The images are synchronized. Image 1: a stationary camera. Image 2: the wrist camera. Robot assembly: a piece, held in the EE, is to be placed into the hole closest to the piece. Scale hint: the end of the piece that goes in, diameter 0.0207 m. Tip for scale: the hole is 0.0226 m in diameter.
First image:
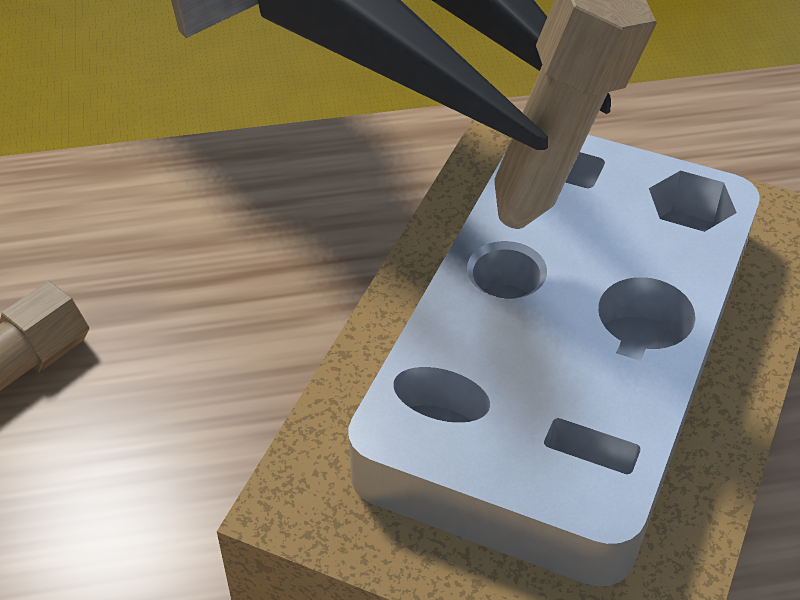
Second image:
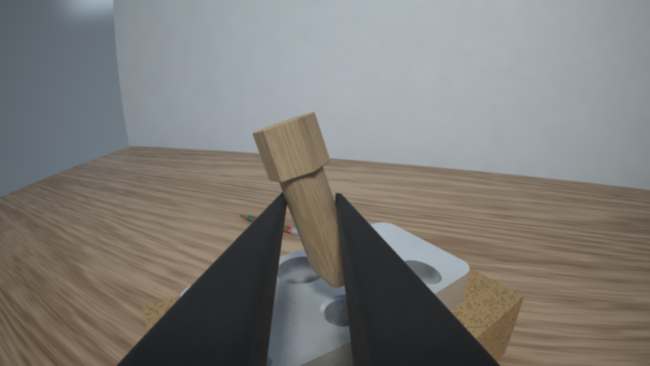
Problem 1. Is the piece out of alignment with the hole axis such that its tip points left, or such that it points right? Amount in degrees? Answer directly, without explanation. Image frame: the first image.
15° left
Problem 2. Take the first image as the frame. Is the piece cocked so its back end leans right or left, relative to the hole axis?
right
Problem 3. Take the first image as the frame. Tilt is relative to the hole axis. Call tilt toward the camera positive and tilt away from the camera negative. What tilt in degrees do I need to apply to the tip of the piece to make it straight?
-6°
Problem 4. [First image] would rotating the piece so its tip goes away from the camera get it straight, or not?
yes
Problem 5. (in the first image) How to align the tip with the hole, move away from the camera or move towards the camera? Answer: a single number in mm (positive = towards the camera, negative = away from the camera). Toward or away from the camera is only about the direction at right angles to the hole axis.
3
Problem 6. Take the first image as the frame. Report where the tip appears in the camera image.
(512, 218)
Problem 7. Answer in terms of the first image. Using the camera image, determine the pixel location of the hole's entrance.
(507, 269)
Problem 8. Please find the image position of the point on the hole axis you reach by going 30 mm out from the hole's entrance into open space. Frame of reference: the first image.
(512, 203)
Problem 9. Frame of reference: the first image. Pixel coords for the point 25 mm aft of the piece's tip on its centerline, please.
(539, 158)
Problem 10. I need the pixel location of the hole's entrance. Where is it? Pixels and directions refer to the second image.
(344, 309)
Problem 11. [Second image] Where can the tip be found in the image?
(339, 282)
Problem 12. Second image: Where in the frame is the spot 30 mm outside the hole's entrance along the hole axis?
(343, 263)
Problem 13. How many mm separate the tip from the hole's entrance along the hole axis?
20 mm
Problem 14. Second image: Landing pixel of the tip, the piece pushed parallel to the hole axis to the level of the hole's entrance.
(340, 312)
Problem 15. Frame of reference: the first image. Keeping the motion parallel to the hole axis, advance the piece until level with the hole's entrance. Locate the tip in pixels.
(508, 262)
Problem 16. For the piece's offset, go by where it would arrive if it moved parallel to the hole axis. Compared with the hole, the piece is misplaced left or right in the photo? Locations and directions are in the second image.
Left
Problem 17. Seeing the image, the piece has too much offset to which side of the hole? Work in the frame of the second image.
The left
